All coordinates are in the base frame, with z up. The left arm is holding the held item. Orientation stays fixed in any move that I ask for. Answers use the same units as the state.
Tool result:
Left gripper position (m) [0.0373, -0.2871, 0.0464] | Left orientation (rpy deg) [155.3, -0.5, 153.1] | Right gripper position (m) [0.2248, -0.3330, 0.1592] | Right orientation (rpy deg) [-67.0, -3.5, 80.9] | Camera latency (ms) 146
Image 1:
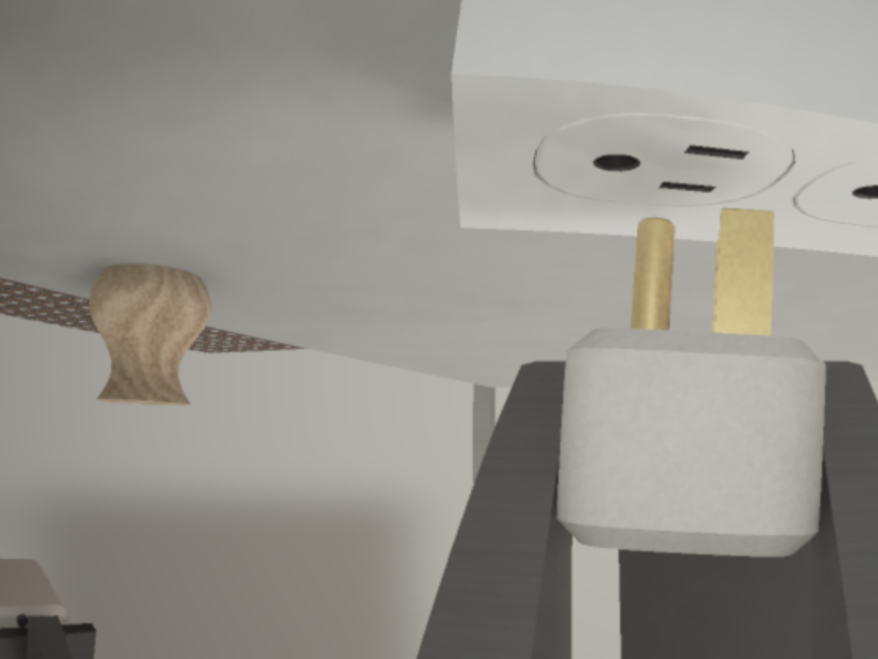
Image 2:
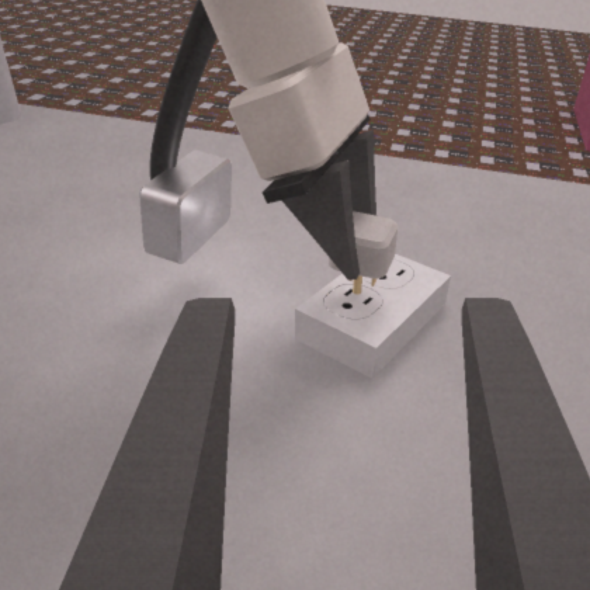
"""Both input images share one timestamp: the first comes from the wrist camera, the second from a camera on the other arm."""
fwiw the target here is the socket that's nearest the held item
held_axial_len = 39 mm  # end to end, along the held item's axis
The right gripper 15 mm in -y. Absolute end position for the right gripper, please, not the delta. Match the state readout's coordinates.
[0.2248, -0.3480, 0.1592]
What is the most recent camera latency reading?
146 ms
